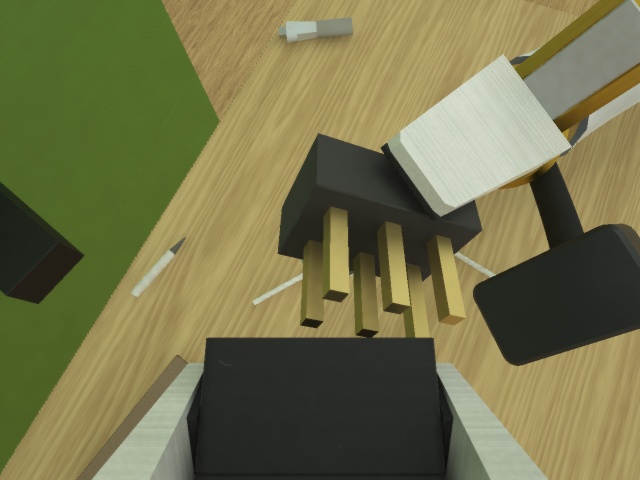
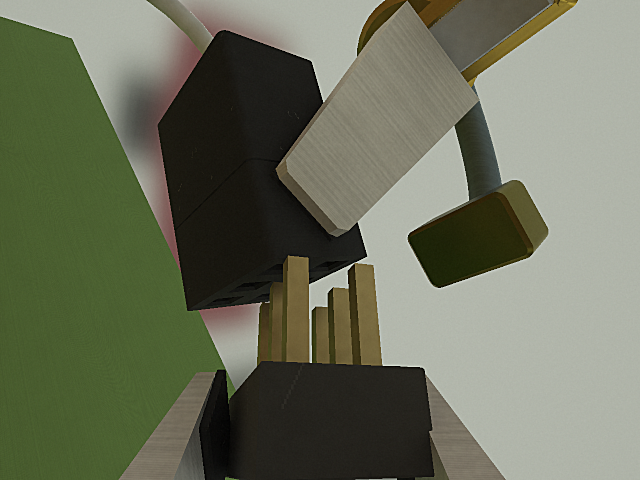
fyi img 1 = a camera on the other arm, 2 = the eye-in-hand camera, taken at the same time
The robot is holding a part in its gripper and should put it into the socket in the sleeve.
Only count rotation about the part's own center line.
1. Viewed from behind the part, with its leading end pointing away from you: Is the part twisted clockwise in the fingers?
yes
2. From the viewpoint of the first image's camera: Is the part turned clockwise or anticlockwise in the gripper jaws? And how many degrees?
16° anticlockwise
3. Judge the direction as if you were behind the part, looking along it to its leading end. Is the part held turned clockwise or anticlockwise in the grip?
clockwise
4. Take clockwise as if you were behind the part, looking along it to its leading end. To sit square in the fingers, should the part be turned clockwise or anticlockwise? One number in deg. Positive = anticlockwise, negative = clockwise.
16
